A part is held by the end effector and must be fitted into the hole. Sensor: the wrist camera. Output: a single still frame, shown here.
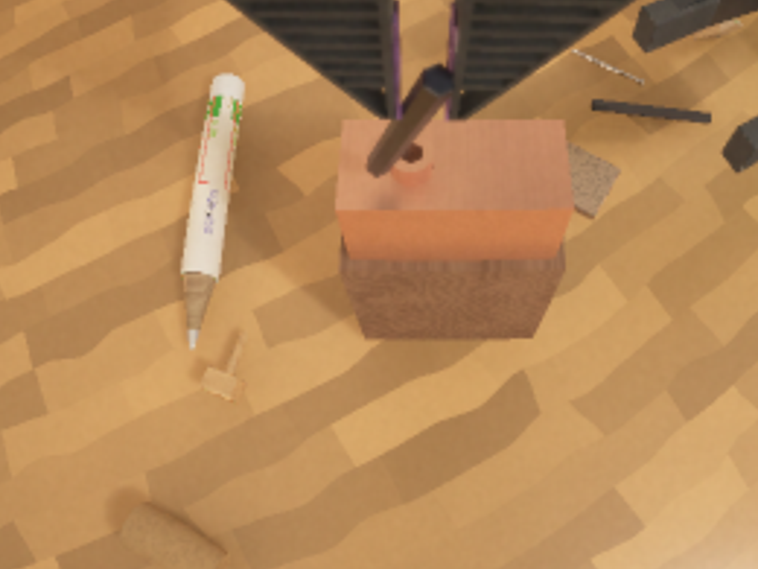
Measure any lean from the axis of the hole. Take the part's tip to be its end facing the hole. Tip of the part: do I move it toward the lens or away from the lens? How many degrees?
Toward the lens, 17°
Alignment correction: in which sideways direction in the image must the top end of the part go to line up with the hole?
Left
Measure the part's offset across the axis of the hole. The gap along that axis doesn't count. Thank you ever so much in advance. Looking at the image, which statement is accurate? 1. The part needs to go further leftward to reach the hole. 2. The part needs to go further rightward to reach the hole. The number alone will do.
2
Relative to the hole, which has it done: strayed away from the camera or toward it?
toward
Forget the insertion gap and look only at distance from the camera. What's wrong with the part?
Too close to the camera.
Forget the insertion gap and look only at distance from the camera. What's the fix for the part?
Move it away from the camera.
